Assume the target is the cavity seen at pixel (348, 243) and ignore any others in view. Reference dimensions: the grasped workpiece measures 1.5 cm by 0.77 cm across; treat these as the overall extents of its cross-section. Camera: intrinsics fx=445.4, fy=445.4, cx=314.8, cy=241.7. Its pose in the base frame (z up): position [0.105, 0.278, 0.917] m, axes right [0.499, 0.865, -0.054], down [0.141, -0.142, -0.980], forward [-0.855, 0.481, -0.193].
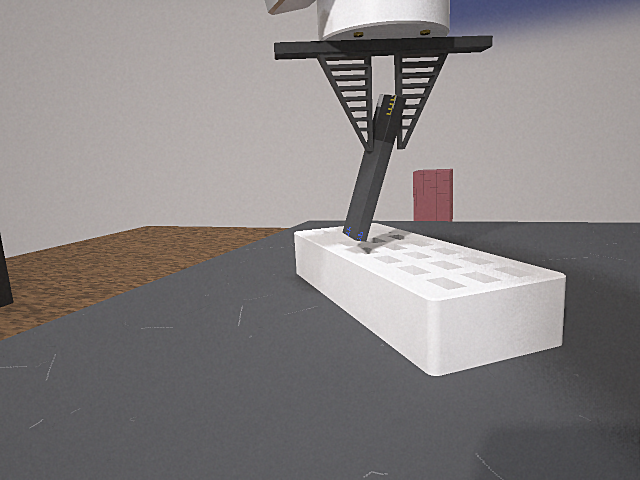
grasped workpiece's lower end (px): (354,237)
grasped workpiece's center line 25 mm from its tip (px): (365,196)
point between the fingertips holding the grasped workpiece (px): (385,150)
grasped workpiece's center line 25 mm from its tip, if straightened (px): (352,195)
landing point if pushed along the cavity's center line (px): (354,252)
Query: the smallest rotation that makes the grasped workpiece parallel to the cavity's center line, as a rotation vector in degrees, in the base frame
[13, -11, 0]
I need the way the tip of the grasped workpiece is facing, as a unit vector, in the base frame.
[-0.19, -0.23, -0.96]
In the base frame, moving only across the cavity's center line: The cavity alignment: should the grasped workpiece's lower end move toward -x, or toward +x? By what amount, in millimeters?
23.9 mm -x
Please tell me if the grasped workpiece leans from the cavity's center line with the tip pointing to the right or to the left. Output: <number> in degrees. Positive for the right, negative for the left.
-17
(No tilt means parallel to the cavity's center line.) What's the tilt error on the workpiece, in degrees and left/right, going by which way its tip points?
17° left
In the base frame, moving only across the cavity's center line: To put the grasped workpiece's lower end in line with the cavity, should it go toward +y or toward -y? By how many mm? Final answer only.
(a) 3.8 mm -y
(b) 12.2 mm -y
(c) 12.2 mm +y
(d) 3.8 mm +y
c
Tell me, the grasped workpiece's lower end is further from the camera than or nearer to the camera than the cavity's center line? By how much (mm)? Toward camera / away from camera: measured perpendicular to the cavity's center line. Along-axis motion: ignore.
Can't tell exactly from this view: probably between 33.0 mm nearer and 19.0 mm nearer. I'd look again from closer, or from another side.
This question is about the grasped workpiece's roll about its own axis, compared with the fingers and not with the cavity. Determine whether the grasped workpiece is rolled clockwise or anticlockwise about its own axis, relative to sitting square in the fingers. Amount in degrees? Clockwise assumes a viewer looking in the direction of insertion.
22 deg anticlockwise
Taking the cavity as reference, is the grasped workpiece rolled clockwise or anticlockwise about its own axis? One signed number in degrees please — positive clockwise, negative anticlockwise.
-8
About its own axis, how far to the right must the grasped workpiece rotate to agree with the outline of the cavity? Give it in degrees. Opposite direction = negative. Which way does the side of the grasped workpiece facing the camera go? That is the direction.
-8
